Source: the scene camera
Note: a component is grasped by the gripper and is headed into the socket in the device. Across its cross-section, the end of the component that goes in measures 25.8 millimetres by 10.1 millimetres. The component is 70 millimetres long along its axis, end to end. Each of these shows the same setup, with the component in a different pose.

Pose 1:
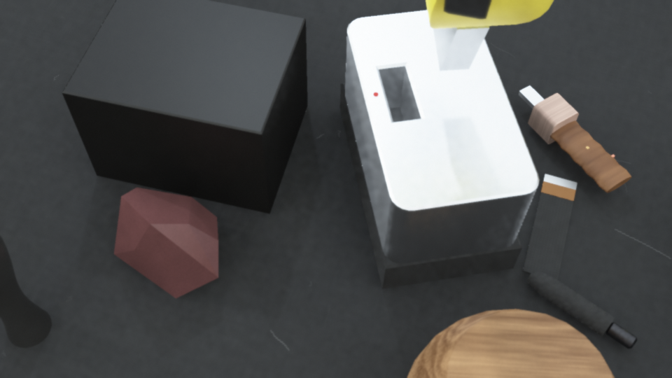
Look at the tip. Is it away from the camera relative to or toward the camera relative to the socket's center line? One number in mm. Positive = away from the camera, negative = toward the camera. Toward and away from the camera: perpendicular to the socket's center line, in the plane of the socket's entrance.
4.0

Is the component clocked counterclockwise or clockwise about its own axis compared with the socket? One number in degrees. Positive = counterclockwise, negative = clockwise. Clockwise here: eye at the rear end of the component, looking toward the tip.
-3.8

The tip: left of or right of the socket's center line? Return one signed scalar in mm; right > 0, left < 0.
14.1

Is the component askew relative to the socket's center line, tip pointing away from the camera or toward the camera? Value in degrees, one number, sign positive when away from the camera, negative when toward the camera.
14.4
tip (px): (448, 38)
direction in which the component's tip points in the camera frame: [-0.07, 0.31, 0.95]

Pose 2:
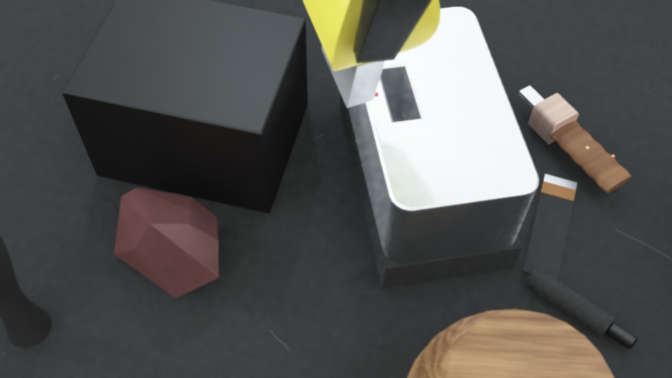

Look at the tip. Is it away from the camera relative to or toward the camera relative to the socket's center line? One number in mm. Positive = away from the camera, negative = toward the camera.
-2.2

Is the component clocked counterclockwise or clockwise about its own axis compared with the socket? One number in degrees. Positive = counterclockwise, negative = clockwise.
11.7

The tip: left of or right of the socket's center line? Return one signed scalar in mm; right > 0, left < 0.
-19.9

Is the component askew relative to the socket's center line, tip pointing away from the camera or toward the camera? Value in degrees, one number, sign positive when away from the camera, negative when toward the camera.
10.3
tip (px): (346, 76)
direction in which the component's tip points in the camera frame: [-0.11, 0.38, 0.92]

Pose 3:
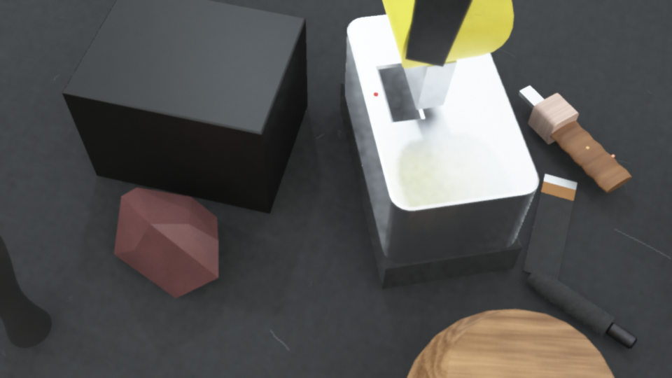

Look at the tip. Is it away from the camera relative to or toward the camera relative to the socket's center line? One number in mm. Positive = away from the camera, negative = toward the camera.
2.4

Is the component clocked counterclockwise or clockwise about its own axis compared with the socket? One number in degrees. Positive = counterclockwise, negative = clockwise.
2.6

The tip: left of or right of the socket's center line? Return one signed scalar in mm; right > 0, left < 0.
7.0

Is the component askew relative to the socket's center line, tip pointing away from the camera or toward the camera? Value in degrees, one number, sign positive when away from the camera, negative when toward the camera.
8.6
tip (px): (420, 79)
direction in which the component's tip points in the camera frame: [-0.04, 0.41, 0.91]

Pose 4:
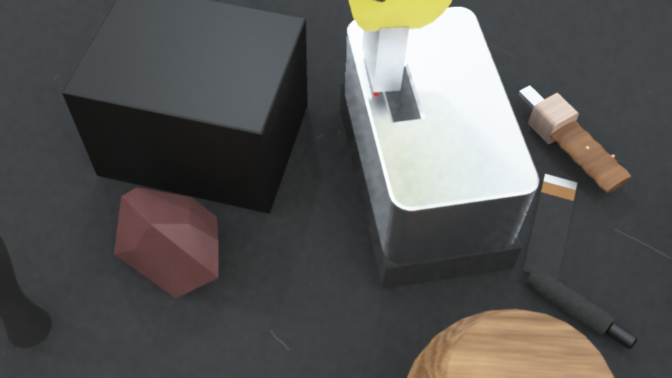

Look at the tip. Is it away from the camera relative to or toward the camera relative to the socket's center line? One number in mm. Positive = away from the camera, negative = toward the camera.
6.4

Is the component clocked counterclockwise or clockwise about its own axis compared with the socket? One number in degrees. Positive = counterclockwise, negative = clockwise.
-2.4

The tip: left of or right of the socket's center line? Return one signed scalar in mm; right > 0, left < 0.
-8.0

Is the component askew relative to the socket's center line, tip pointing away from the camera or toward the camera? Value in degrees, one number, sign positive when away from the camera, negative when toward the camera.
-8.5
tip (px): (380, 70)
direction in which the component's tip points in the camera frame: [-0.05, 0.66, 0.75]

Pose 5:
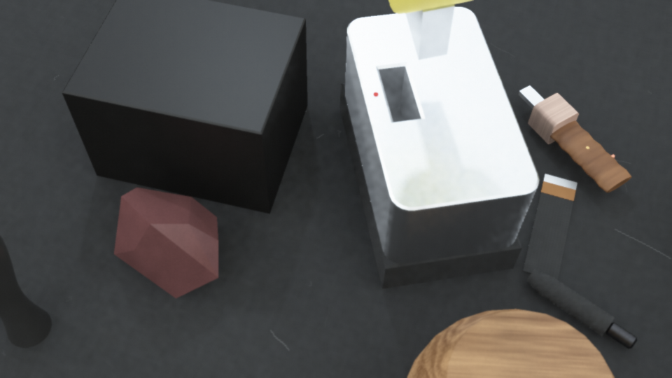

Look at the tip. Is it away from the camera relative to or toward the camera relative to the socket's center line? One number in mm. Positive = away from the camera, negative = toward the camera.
7.8

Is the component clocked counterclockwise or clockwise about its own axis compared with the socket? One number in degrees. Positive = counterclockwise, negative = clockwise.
0.8

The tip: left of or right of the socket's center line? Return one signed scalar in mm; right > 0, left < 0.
5.4

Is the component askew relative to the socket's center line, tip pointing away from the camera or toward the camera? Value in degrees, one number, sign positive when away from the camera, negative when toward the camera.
11.4
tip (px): (423, 28)
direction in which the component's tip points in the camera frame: [0.04, 0.38, 0.92]

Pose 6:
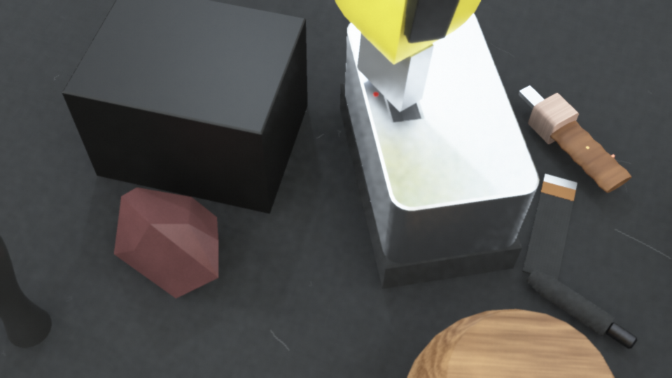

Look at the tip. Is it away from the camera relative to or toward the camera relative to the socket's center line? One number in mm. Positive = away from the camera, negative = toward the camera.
-0.9

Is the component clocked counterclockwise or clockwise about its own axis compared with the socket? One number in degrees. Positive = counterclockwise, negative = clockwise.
26.7

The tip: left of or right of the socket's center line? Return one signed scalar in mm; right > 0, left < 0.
-4.3

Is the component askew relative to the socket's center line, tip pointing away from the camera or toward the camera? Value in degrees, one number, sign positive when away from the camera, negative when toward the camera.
-0.8
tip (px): (388, 85)
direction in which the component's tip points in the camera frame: [-0.06, 0.56, 0.83]

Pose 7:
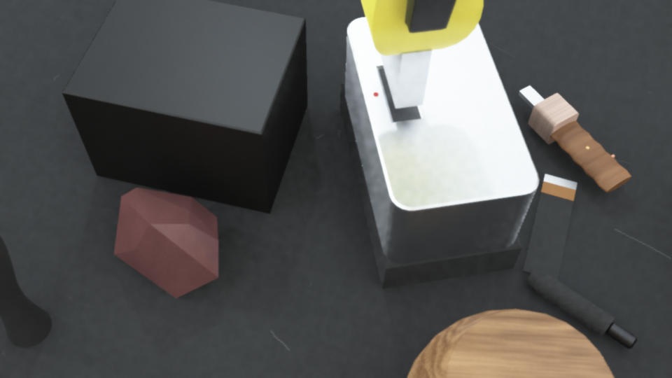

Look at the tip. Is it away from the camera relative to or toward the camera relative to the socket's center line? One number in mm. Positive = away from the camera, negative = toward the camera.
0.0

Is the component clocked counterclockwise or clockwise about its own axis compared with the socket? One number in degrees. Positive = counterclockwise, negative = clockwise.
0.0

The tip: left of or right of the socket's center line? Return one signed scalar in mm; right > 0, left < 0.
0.0

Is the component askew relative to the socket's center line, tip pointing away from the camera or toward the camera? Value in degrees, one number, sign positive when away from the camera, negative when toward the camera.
0.0
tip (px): (400, 81)
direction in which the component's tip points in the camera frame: [-0.02, 0.55, 0.84]

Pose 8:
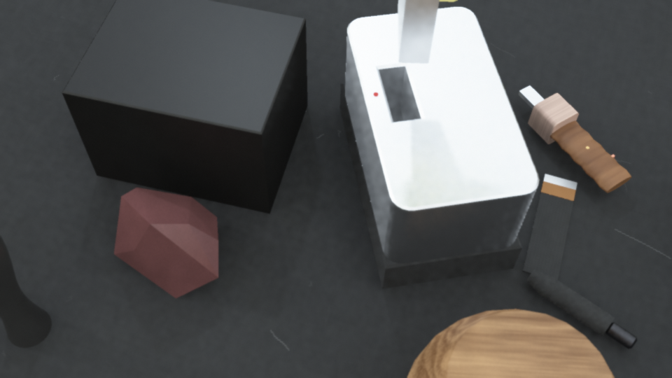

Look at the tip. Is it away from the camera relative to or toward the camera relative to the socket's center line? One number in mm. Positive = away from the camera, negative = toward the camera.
-0.3

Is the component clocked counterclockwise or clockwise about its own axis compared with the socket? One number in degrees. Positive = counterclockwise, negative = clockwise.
-12.3

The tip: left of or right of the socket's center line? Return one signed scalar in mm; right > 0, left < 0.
2.0

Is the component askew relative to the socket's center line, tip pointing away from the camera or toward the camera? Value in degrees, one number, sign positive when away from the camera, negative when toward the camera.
0.0
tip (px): (412, 36)
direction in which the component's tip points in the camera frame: [-0.02, 0.55, 0.84]
